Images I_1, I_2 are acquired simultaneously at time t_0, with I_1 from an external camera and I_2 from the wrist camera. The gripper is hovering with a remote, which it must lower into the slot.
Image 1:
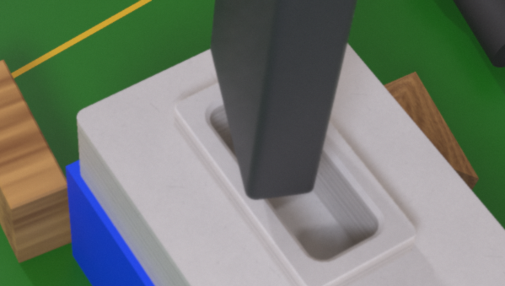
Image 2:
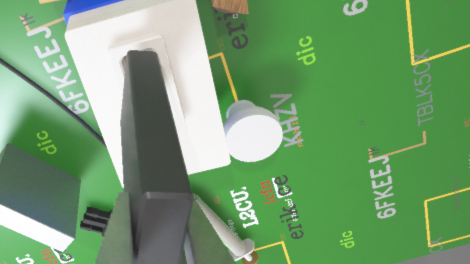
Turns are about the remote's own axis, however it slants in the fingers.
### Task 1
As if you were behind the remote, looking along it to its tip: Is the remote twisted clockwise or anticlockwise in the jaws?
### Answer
Clockwise
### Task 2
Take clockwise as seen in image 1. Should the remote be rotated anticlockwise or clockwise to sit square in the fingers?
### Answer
Anticlockwise
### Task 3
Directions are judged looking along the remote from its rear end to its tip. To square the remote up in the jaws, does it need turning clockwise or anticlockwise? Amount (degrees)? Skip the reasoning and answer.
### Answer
Anticlockwise, 7°
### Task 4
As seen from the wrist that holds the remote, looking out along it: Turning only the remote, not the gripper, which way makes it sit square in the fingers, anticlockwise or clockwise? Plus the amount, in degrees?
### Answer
Anticlockwise, 7°
